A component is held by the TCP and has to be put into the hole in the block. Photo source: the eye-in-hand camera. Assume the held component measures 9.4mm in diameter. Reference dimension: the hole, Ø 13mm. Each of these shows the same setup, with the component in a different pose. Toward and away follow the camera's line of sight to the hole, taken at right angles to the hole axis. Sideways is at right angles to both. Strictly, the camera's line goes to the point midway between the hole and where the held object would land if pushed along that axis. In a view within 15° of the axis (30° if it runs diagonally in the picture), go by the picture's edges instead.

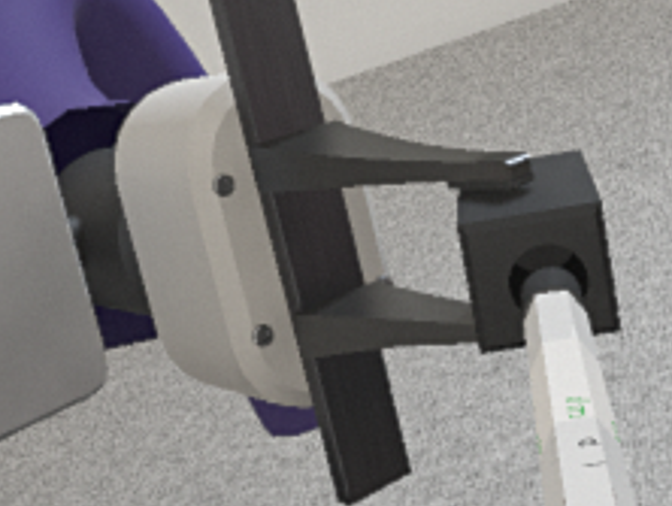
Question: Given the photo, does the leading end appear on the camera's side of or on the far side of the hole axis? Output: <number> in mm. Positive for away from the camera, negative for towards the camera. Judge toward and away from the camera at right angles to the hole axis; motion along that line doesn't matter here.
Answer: 0.0

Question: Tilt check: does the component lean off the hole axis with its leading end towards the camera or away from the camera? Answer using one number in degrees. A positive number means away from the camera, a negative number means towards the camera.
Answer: 0
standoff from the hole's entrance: 5.6 mm

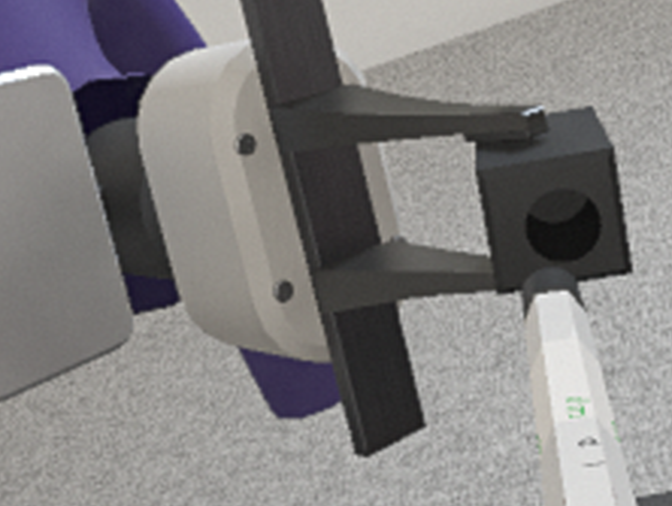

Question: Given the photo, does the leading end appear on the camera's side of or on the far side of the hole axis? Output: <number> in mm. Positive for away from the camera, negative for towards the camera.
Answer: 5.8

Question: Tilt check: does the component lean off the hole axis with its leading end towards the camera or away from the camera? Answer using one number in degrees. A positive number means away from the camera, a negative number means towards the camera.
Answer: 0
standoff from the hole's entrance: 15.9 mm

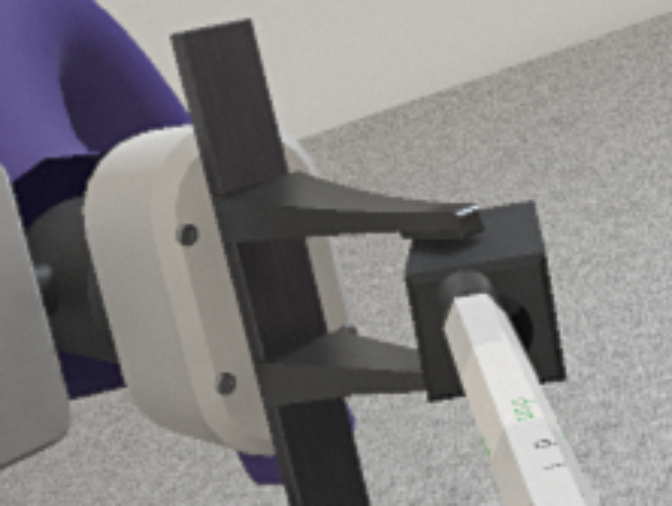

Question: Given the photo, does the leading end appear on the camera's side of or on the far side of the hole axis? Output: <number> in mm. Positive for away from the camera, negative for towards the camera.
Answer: -8.6

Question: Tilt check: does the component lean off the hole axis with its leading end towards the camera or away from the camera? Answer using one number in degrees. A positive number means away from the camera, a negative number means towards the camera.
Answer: -2
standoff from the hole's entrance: 8.5 mm

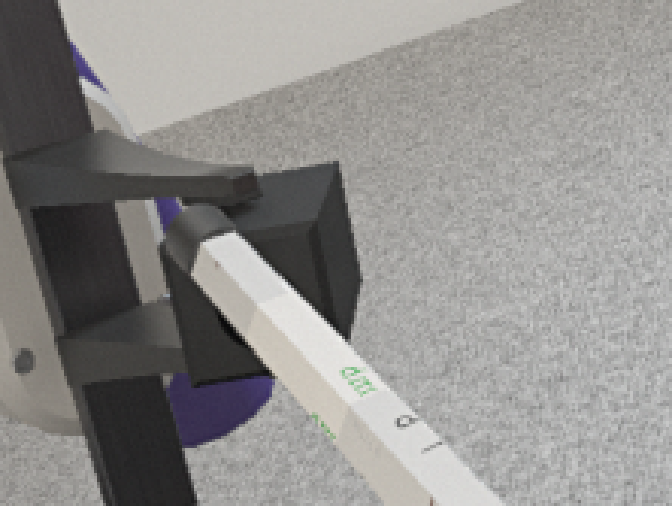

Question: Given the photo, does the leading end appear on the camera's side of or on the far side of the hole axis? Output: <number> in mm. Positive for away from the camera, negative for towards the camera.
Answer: -6.9
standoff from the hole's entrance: 3.3 mm

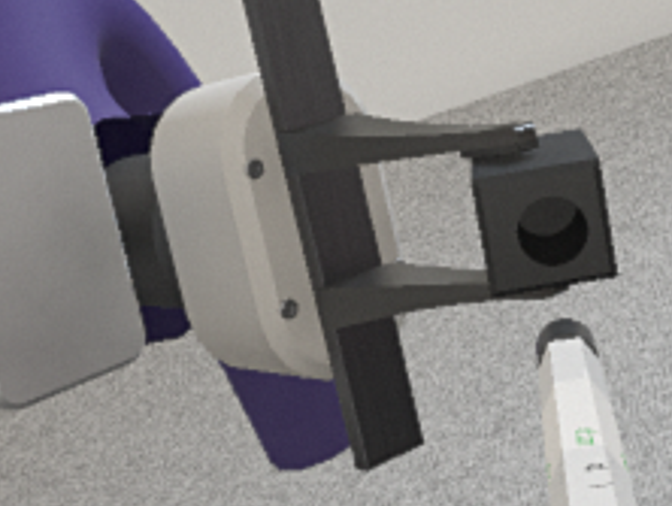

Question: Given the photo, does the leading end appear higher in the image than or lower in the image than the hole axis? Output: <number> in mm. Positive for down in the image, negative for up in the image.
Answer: 11.8

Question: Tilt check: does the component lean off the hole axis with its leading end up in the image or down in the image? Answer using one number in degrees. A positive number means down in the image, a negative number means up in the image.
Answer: 2

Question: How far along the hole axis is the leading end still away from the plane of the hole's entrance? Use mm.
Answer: Hard to tell when looking along the axis: roughly 20 to 44 mm. A look from the side would help.

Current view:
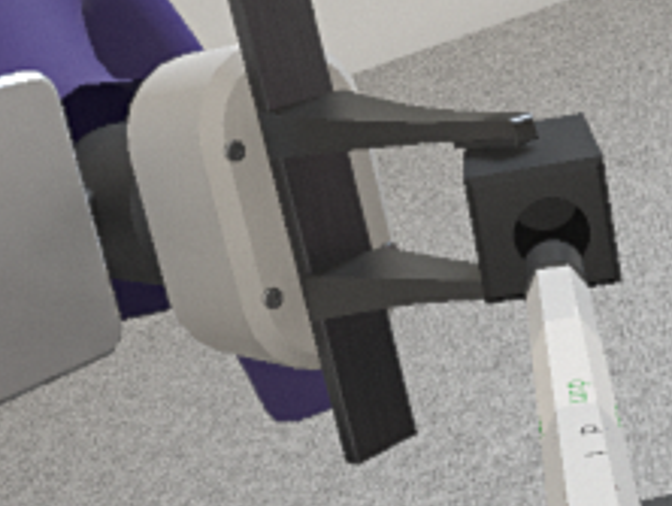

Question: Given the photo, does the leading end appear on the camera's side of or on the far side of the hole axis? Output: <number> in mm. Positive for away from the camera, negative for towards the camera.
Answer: 1.0

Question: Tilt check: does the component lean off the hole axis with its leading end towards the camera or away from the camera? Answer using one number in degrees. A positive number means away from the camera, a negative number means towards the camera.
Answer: -3
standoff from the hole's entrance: 14.1 mm

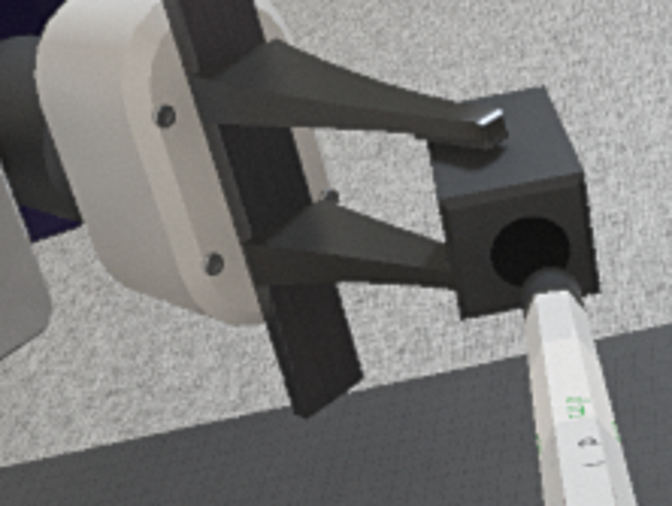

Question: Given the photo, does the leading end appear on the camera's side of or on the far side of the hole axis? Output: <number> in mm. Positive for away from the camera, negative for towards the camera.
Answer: 5.0

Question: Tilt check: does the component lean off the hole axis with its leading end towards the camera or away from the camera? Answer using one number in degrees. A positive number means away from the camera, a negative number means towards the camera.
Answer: 12
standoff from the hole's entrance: 5.6 mm

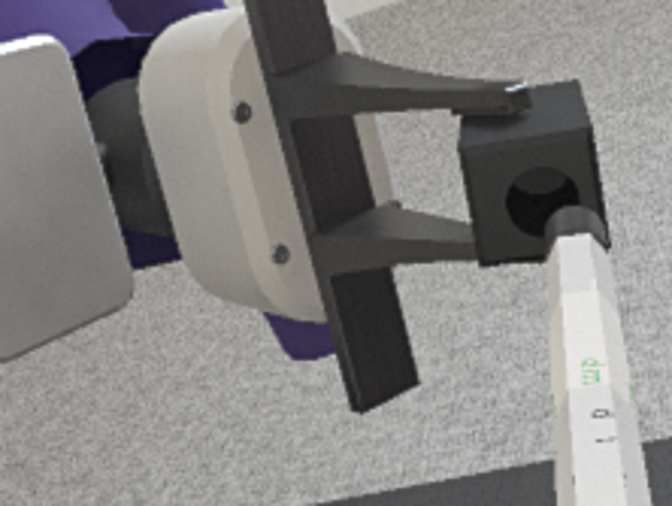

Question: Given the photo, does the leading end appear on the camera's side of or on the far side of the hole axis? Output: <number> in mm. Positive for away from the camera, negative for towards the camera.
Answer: -1.7

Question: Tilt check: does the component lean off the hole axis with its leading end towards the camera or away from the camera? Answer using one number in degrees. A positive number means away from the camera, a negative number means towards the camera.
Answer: -3
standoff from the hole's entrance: 22.6 mm
